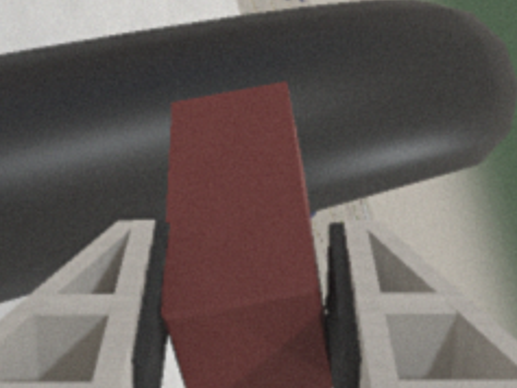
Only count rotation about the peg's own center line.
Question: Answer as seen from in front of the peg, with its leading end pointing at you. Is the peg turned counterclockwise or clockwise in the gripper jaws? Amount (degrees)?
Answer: Clockwise, 10°
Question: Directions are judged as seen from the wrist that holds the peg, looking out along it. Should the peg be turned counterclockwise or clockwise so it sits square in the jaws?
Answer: Clockwise
